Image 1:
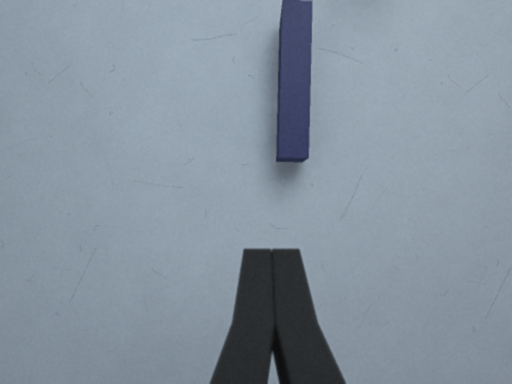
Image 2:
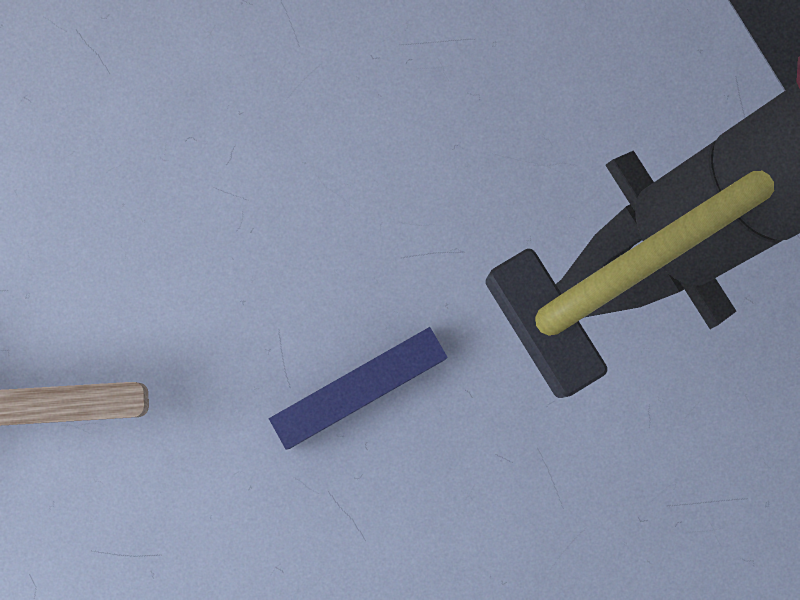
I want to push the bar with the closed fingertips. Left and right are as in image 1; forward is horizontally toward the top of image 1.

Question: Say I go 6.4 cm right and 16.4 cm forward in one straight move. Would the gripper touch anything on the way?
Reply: No.
